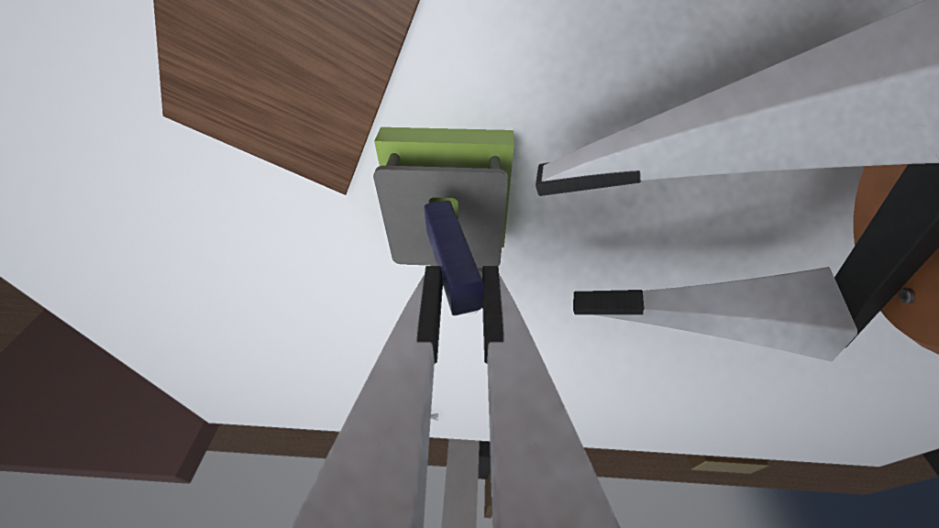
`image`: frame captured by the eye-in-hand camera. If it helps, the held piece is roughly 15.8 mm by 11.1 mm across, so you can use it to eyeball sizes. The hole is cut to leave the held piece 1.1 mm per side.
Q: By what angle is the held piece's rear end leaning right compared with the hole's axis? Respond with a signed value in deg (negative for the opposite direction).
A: 18
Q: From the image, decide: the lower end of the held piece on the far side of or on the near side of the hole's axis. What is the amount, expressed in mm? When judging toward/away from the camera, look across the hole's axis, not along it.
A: 10.9 mm to the near side
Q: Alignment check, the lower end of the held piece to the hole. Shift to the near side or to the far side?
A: far side
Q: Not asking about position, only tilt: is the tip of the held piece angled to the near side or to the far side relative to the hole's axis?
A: far side
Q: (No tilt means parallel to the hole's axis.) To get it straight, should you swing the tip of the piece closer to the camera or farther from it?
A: closer
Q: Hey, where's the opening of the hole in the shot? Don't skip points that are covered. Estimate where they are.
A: x=443, y=213
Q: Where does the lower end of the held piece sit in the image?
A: x=438, y=217
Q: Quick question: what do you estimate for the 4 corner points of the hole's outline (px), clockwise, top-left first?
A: x=427, y=197, x=457, y=198, x=458, y=228, x=431, y=227
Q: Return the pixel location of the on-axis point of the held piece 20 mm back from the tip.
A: x=450, y=250
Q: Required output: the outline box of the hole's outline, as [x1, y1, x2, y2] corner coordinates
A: [427, 197, 458, 228]
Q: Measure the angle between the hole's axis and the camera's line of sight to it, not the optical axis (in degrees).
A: 40
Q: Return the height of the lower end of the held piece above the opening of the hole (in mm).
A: 15.8
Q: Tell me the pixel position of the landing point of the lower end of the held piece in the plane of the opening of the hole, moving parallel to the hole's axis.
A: x=442, y=194
